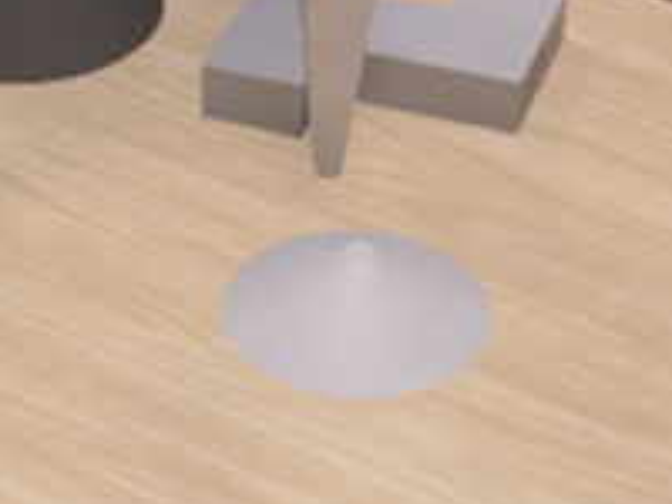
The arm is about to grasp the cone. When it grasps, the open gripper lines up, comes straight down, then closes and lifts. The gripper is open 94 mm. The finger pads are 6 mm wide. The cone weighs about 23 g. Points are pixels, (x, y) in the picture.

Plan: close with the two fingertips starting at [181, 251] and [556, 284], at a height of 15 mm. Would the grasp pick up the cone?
No
